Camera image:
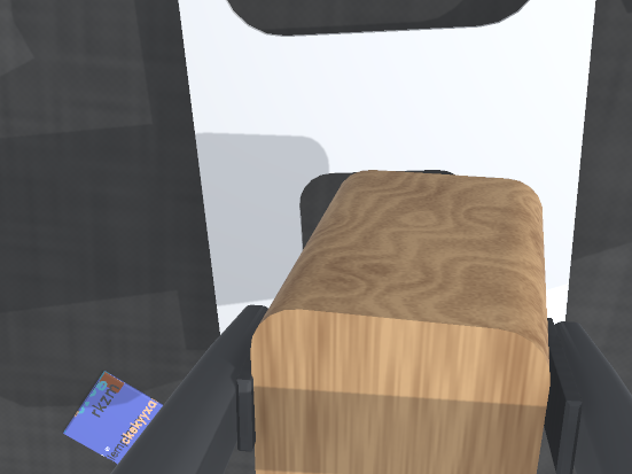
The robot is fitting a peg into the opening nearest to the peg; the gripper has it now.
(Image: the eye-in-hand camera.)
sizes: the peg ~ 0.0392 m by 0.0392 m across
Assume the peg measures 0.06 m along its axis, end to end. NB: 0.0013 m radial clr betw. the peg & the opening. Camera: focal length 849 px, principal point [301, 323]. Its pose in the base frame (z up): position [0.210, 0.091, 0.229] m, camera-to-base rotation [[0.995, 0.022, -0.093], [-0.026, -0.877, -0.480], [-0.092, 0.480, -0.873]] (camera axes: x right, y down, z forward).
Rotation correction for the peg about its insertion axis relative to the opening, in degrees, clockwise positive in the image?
-3
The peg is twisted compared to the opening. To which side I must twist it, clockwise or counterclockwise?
Counterclockwise
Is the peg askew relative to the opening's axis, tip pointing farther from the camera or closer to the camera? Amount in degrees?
Farther, 1°
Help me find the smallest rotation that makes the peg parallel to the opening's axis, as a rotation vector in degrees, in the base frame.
[1, 8, 0]
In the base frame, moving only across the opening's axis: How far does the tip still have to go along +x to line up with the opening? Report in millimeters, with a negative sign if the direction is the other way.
-9.3
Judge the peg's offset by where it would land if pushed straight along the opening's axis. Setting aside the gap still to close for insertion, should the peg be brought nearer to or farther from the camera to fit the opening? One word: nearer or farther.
farther
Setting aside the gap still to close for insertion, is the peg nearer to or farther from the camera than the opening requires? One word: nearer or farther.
nearer
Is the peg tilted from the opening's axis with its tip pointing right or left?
Right
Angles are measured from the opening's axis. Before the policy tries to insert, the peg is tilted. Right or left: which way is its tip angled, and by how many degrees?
Right, 8 degrees
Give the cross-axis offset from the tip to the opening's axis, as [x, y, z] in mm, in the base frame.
[-9.3, -15.4, 0.0]
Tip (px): [432, 269]
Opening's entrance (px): [385, 251]
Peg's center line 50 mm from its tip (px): [399, 407]
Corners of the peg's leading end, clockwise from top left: [336, 167], [547, 180], [522, 366], [334, 345]
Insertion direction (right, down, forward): [0.09, -0.48, 0.87]
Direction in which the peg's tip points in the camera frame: [0.23, -0.46, 0.86]
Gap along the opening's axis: 43.6 mm
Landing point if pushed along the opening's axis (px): [424, 193]
